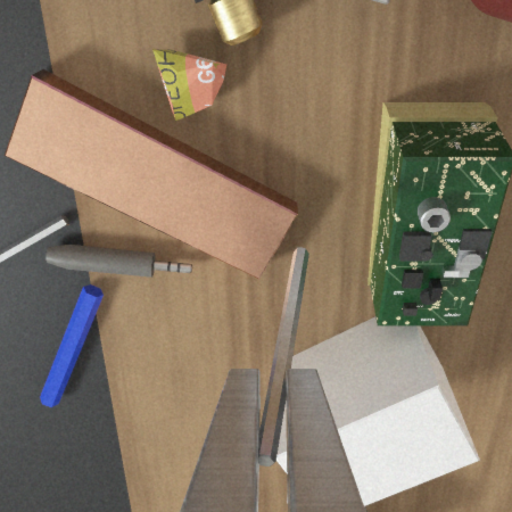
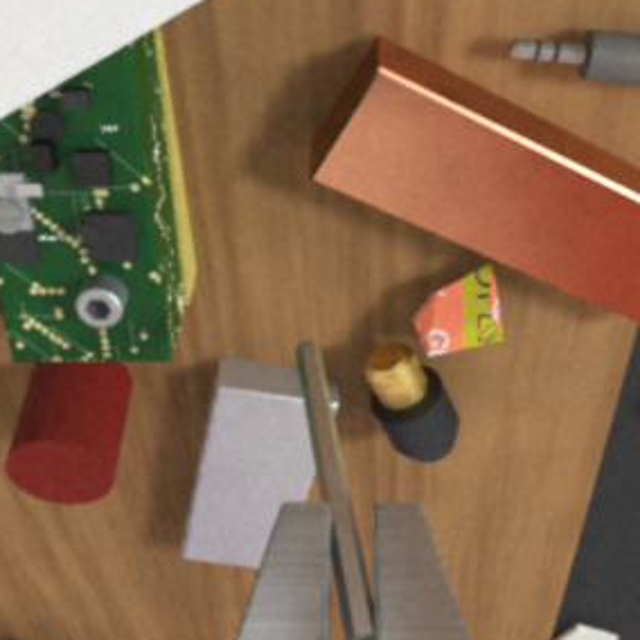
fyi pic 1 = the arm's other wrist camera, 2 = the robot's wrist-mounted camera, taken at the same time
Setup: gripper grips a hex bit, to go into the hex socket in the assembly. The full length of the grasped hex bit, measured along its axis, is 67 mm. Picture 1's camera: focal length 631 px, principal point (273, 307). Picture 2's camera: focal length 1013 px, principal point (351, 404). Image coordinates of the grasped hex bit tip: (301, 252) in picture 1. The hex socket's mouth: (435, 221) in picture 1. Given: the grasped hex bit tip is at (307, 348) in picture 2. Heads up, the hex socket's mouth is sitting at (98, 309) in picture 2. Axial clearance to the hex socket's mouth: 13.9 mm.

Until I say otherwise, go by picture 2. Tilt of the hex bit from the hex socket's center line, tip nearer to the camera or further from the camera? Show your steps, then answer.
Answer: Tip at (307, 348)
50 mm back along its center line: (346, 550)
If it were straight, that would be at (293, 556)
The difference has a component of 12.9 px nearer to the camera
At about 5.48 px/mm, that's 12.9 / 5.48 = 2.4 mm
Its rear end leans asin(2.4 / 50) = 3° that way, so its tip points further from the camera
So: Further
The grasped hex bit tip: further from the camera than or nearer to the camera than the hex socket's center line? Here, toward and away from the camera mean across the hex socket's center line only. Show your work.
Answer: Picture 2: tip at (307, 348), hex socket at (98, 309)
Picture 1: tip at (301, 252), hex socket at (435, 221)
Let g be the gap along the axis, d the offset away from picture 2's camera, and s the offset to the right in picture 2
s ≈ 37.2 mm
In picture 2 it looks -6.6 mm out along the axis: 0.56 g + 0.82 d - 0.14 s = -6.6
In picture 1 it looks -4.0 mm out along the axis: 0.6 g - 0.61 d - 0.51 s = -4.0
Solving: g = 13.7 mm, d = -11.1 mm
So: Nearer
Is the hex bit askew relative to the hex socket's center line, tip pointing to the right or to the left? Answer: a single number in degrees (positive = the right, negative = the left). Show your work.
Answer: Tip at (307, 348)
50 mm back along its center line: (346, 550)
If it were straight, that would be at (293, 556)
The difference has a component of 48.7 px to the right
At about 7.43 px/mm, that's 48.7 / 7.43 = 6.6 mm
Its rear end leans asin(6.6 / 50) = 8° that way, so its tip points to the left
So: -8
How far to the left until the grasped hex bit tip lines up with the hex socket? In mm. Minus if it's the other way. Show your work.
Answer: Tip at (307, 348), hex socket at (98, 309)
Gap along the axis ≈ 13.9 mm
Pushed straight in, it lands at (309, 306)
Its miss has a component of 205.5 px to the right
Scale that way ≈ 5.52 px/mm
Offset = 205.5 / 5.52 = 37.2 mm
So: 37.2
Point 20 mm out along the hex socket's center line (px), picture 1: (450, 264)
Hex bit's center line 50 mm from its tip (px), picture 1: (276, 395)
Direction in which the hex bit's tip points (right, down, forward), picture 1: [0.14, -0.67, 0.73]
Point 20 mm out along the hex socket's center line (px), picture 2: (74, 371)
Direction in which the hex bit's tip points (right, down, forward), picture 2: [-0.14, -0.58, 0.80]
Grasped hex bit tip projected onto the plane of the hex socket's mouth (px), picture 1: (299, 223)
